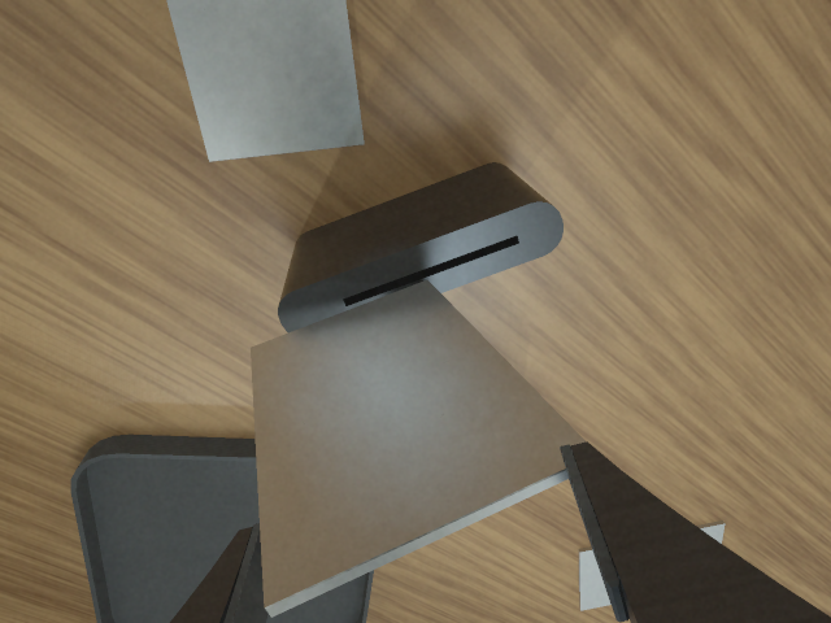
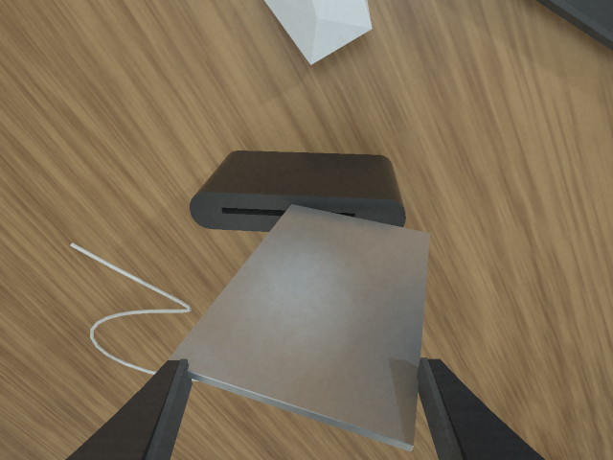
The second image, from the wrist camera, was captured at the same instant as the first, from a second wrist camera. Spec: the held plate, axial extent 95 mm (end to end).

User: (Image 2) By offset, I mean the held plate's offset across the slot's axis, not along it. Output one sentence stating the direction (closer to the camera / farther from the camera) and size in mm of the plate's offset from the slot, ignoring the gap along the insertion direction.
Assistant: The plate is 4 mm closer to the camera.

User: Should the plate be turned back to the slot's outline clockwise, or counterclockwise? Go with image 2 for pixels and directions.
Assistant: counterclockwise

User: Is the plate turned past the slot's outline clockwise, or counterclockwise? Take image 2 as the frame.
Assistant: clockwise

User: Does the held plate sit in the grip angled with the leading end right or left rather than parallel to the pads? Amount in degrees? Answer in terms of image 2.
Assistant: 18° right

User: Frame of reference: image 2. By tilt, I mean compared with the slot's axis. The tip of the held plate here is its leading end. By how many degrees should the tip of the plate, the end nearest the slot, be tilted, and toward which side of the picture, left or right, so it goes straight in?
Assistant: 12° to the left

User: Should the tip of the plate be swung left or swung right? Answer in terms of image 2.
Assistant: It should be swung left.

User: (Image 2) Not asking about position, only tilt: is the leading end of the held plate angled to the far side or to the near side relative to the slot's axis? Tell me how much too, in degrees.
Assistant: 1° to the near side

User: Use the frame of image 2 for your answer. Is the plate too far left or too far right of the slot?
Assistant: right

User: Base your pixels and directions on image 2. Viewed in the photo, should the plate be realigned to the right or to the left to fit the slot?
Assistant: Left

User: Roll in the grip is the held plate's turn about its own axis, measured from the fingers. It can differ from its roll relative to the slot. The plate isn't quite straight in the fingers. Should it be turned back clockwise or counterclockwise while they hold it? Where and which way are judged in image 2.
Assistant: It should be turned back counterclockwise, 4 degrees.
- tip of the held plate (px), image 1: (342, 315)
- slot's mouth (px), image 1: (430, 271)
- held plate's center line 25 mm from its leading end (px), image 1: (358, 349)
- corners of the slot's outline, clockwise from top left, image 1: (342, 299), (517, 235), (519, 243), (346, 306)
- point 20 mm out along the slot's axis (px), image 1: (439, 297)
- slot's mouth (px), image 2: (287, 213)
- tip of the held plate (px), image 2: (357, 220)
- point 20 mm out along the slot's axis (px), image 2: (280, 235)
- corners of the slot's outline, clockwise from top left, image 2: (221, 207), (355, 213), (354, 219), (222, 213)
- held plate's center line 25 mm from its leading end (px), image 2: (345, 250)
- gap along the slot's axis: 6 mm
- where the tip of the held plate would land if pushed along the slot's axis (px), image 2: (357, 213)
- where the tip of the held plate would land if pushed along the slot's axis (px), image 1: (342, 307)
